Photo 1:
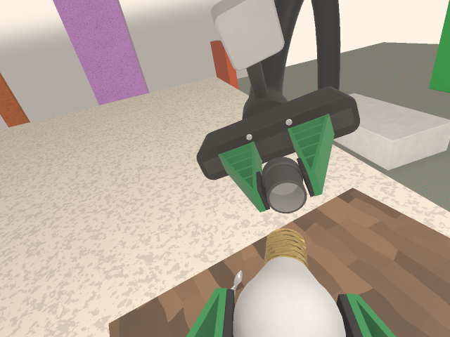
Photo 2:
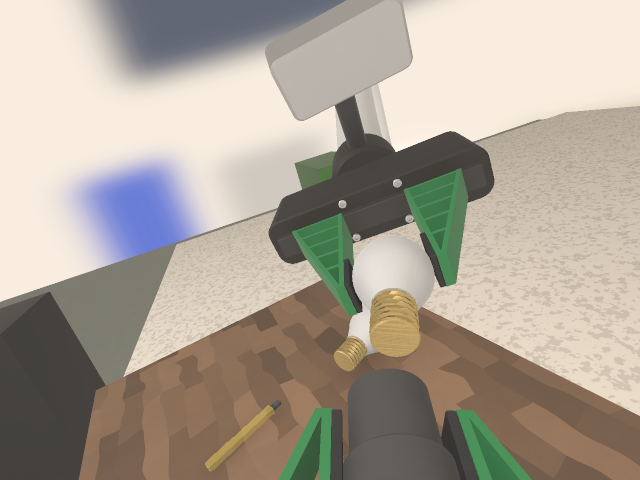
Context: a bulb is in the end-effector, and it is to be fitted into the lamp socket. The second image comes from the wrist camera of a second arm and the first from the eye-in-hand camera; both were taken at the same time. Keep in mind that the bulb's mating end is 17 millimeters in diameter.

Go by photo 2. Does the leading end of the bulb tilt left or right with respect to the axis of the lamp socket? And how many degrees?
7° left
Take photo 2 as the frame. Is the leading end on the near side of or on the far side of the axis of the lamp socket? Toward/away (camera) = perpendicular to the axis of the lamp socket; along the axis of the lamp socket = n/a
far side
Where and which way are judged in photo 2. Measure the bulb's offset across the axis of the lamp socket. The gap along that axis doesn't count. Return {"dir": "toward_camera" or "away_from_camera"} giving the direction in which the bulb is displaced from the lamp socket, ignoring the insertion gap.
{"dir": "away_from_camera"}
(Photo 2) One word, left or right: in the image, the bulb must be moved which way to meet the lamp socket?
left
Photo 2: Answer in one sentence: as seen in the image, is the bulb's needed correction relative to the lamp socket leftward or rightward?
Its needed correction is leftward.
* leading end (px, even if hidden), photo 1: [285, 242]
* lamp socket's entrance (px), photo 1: [286, 197]
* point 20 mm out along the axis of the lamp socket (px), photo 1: [292, 221]
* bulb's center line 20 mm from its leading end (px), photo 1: [285, 280]
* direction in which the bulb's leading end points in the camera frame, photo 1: [0.20, -0.45, 0.87]
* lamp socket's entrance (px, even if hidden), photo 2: [387, 396]
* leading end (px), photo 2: [394, 339]
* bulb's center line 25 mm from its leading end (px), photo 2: [393, 293]
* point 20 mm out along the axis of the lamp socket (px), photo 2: [379, 342]
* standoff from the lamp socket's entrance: 26 mm
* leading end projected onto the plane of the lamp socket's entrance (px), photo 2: [408, 409]
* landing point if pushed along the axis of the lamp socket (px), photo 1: [279, 207]
